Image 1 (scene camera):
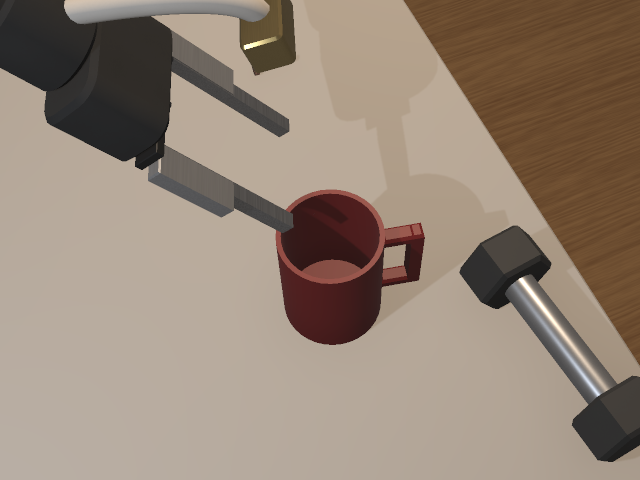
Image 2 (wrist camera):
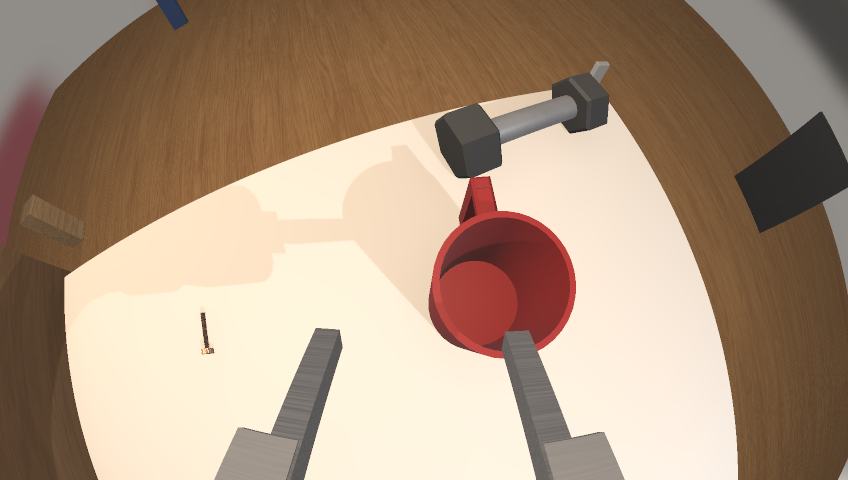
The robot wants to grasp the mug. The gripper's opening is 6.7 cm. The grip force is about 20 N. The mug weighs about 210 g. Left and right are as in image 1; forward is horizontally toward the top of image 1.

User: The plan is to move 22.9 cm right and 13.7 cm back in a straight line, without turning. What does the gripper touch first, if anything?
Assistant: Nothing
